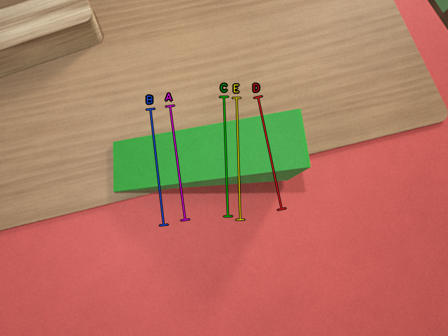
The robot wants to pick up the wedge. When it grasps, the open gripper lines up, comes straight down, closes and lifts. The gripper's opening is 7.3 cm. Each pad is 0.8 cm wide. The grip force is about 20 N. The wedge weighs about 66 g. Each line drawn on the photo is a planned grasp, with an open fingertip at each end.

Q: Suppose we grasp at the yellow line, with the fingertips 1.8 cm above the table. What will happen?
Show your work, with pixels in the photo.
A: Open fingertips: (240, 219) and (236, 97)
Way in: clear.
The fingers overlap it by 1.2 cm from their tips.
Width at the pads: 3.2 cm
Once gripped, the pads press on it head-on.
Weight: about 66 g
Center of mass: (226, 154), 0.7 cm horizontally from the middle of where it's gripped
The pads can hold that.
Answer: It's held firmly, and lifts cleanly.
